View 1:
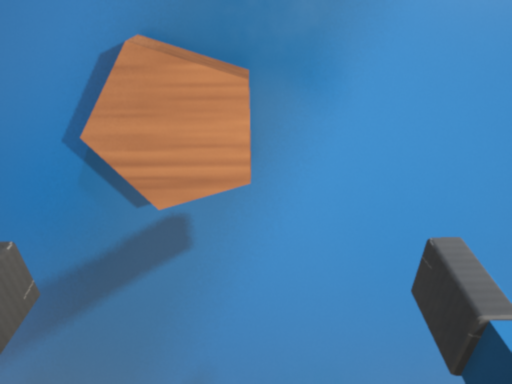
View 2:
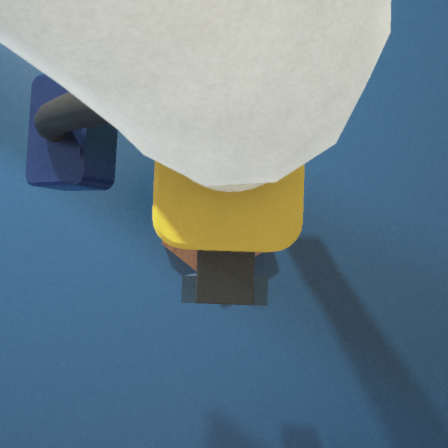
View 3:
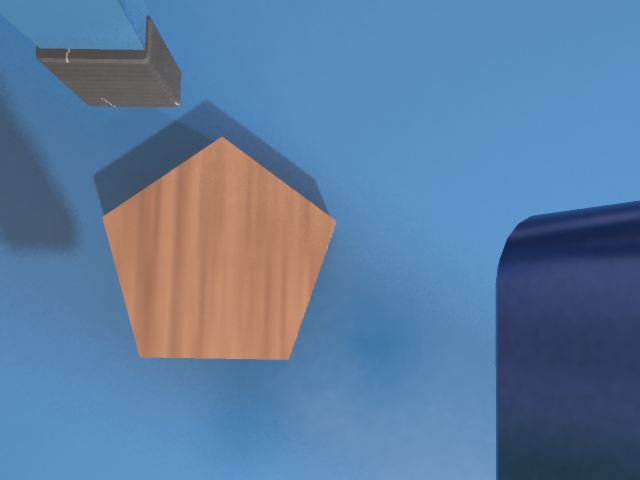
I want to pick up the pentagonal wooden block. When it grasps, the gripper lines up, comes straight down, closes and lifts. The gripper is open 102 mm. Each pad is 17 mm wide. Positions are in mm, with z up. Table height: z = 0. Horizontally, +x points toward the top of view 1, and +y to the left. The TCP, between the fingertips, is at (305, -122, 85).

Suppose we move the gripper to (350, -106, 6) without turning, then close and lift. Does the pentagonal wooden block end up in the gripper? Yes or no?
No
